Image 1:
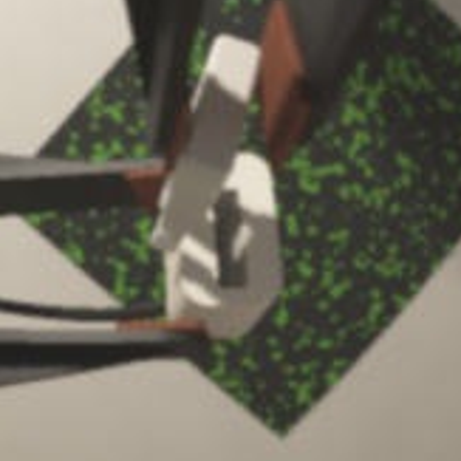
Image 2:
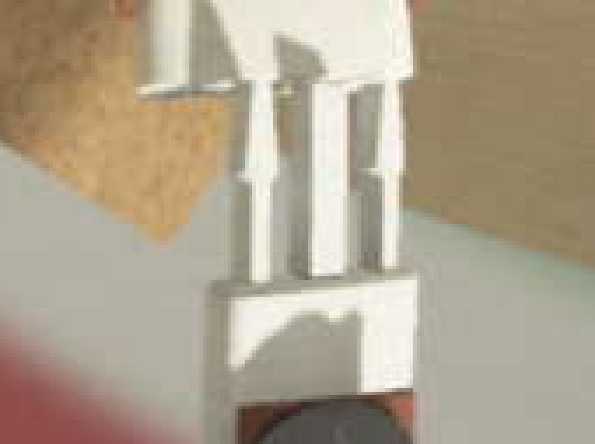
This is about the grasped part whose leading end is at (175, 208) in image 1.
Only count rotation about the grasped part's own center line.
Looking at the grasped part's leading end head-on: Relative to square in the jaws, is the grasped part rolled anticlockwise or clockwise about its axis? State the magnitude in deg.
21° anticlockwise
